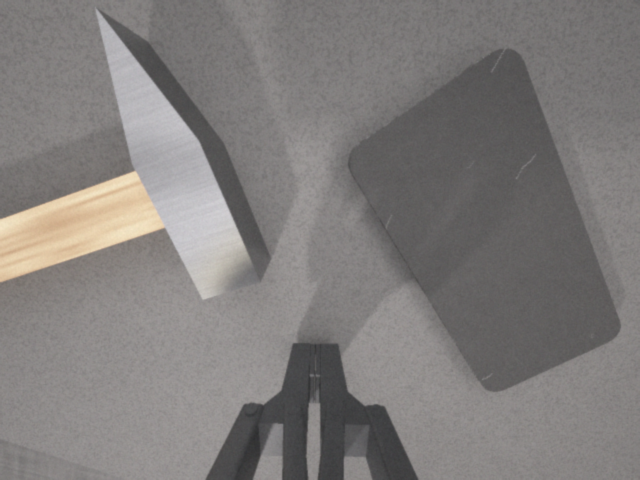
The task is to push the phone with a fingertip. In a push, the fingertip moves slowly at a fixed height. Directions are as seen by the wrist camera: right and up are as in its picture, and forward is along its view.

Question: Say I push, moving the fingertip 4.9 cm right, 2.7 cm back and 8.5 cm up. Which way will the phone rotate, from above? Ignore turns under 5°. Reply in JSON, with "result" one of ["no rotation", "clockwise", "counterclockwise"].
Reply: {"result": "clockwise"}

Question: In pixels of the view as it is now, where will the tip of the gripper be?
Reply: [434, 177]

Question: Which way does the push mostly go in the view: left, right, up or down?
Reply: up

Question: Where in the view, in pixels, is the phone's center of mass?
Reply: [493, 252]
